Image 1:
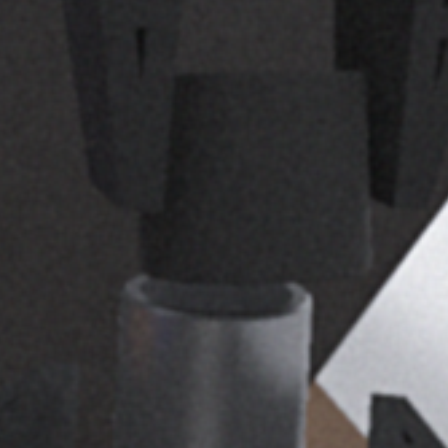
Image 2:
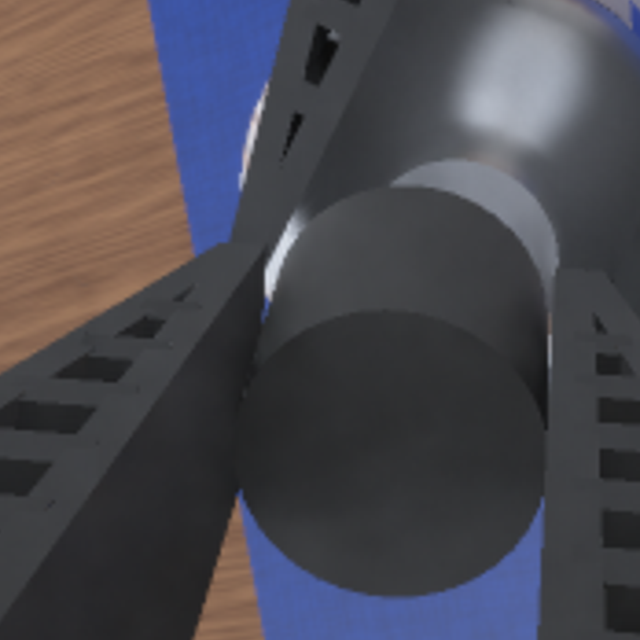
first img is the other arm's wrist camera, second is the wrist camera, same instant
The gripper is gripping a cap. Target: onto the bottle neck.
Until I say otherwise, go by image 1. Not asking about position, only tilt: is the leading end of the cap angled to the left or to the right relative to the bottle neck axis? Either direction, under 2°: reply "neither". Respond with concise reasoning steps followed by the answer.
Leading end at (255, 268)
20 mm back along its center line: (251, 78)
If it were straight, that would be at (264, 79)
The difference has a component of 12.5 px to the left
At about 9.18 px/mm, that's 12.5 / 9.18 = 1.4 mm
Its tail end leans asin(1.4 / 20) = 4° that way, so its leading end points to the right
Final answer: Right
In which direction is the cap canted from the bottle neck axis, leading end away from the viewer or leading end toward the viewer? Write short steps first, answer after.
If it were straight, the cap would be seen about 77° from end-on
It's seen about 83° from end-on
Its tail end leans 83 - 77 = 6° away from the viewer, so its leading end points toward the viewer
Final answer: Toward
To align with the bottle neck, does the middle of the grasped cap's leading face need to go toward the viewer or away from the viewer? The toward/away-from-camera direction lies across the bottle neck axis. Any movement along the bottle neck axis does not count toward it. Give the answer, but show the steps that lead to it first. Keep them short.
Image 1: leading end at (255, 268), bottle neck at (216, 290)
Image 2: leading end at (409, 312), bottle neck at (441, 345)
Let g be the gap along the axis, d the offset away from image 1's camera, and s the offset to the right in image 1
s ≈ 4.0 mm
In image 1 it looks 2.4 mm out along the axis: 0.97 g + 0.24 d = 2.4
In image 2 it looks -2.1 mm out along the axis: 0.43 g + 0.89 d - 0.17 s = -2.1
Solving: g = 3.3 mm, d = -3.2 mm
Final answer: Away
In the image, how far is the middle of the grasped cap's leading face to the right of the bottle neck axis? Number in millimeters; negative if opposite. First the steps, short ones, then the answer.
Leading end at (255, 268), bottle neck at (216, 290)
Gap along the axis ≈ 3.4 mm
Pushed straight on, it lands at (253, 300)
Its miss has a component of 37.3 px to the right
Scale that way ≈ 9.23 px/mm
Offset = 37.3 / 9.23 = 4.0 mm
Final answer: +4.0
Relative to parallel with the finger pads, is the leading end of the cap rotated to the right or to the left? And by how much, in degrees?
2° right
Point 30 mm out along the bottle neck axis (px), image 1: (230, 14)
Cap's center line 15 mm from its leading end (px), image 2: (396, 413)
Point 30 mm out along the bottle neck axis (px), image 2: (407, 529)
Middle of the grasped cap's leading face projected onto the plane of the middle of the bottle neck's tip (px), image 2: (413, 296)
